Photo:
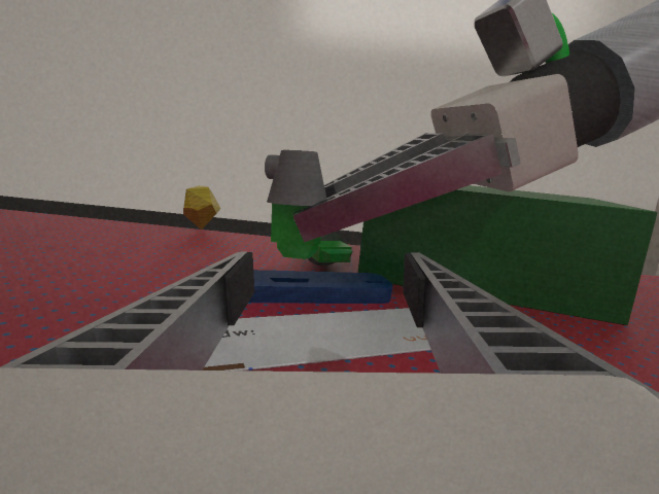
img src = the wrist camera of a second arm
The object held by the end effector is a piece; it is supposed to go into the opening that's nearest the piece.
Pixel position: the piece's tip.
[295, 257]
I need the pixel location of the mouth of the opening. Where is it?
[290, 280]
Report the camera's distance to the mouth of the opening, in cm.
26.9 cm
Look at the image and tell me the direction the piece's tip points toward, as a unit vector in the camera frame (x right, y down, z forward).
[-0.05, 0.98, 0.18]
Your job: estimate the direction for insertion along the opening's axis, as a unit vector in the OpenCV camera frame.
[-0.09, 0.97, 0.22]
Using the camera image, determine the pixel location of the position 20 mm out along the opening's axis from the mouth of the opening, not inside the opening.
[292, 249]
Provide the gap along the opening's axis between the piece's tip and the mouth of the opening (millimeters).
18.3
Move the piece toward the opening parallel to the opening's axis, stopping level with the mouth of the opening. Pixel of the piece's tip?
[293, 286]
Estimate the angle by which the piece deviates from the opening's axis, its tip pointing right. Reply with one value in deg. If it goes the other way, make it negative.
2
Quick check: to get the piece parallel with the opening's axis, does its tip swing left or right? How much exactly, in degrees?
2 degrees left
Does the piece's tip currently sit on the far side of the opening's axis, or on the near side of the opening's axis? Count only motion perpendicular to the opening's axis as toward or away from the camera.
Near side
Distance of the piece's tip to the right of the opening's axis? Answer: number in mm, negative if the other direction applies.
2.2
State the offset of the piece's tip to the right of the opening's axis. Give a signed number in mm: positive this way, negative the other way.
2.2
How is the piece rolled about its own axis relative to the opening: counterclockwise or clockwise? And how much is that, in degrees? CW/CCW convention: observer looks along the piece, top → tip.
29 degrees clockwise
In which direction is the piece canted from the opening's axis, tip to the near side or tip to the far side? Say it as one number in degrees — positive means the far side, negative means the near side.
-2
